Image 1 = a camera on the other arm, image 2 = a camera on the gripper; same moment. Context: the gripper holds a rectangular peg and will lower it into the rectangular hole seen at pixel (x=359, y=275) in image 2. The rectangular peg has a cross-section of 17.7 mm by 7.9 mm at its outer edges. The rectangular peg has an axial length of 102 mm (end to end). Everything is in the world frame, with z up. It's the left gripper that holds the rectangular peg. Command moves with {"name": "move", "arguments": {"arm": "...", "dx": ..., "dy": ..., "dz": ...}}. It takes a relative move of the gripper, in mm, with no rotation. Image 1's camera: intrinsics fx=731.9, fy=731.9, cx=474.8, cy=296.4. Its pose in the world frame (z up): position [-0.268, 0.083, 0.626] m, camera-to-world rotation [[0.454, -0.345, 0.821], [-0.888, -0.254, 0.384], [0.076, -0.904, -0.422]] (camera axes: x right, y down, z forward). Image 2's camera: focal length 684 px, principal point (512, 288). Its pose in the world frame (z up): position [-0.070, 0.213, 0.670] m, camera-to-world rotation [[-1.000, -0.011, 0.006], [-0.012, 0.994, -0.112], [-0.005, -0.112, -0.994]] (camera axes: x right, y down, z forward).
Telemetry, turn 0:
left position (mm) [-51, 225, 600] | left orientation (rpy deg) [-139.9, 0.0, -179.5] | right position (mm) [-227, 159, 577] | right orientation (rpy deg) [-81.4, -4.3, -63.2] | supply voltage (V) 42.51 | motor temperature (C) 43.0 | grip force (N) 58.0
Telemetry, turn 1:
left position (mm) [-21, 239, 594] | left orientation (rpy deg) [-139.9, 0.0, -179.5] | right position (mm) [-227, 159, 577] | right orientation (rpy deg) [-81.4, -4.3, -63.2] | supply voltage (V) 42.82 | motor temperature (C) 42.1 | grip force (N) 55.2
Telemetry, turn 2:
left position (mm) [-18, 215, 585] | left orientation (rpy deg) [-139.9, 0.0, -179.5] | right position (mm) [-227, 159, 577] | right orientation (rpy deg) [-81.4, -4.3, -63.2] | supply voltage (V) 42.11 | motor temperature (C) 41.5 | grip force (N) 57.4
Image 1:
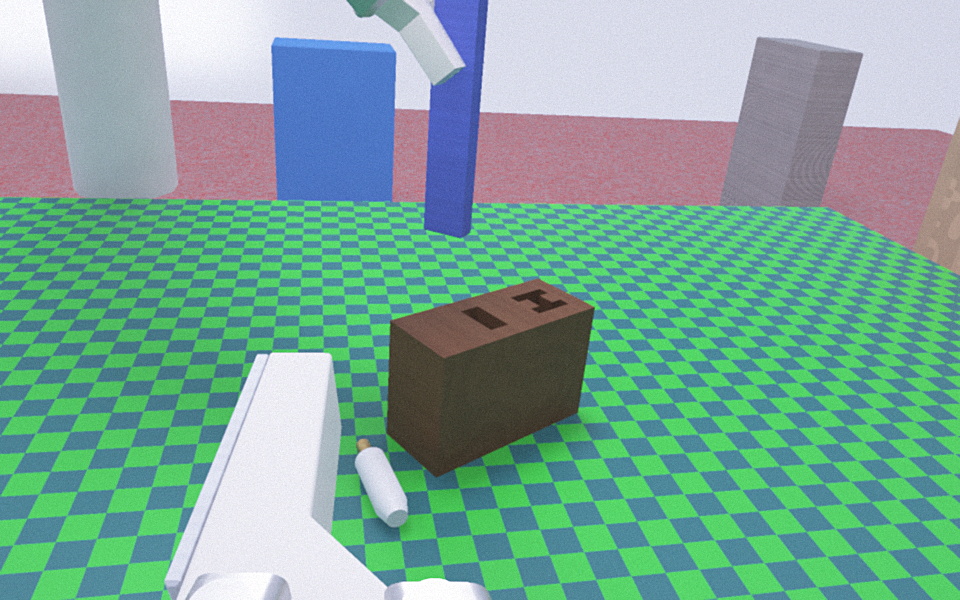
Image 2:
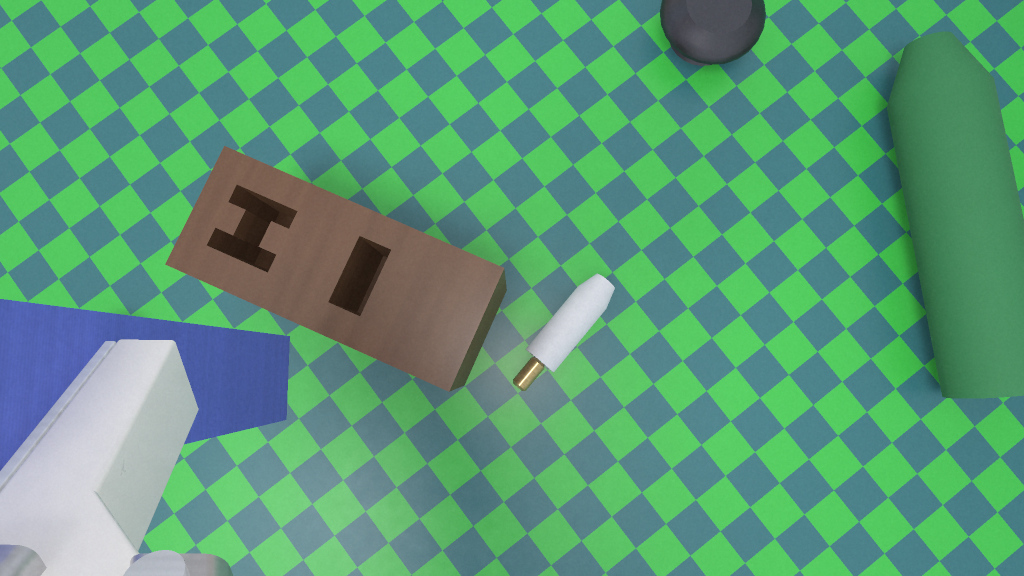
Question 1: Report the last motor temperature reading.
41.5 C
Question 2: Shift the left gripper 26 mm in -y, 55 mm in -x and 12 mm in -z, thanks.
{"name": "move", "arguments": {"arm": "left", "dx": -55, "dy": -26, "dz": -12}}
